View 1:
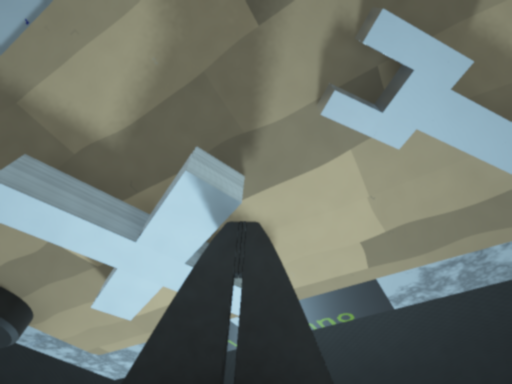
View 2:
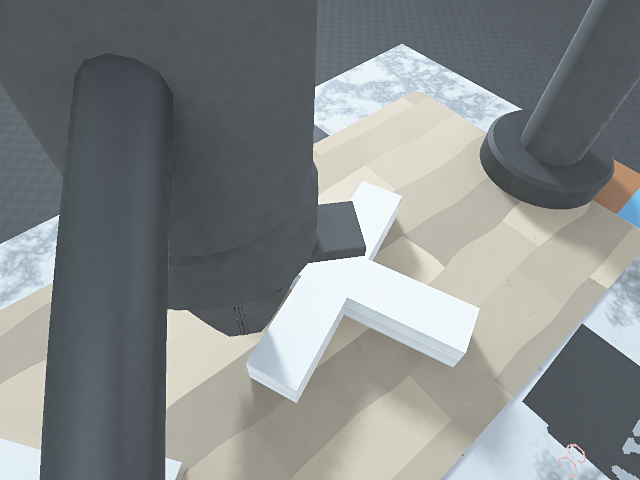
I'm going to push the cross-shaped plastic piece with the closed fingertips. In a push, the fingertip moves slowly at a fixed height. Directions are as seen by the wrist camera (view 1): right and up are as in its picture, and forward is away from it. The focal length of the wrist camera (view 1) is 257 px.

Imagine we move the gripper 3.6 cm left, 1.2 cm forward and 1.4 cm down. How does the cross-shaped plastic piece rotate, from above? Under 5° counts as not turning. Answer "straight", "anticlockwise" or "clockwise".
anticlockwise

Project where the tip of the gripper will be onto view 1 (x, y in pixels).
(178, 246)
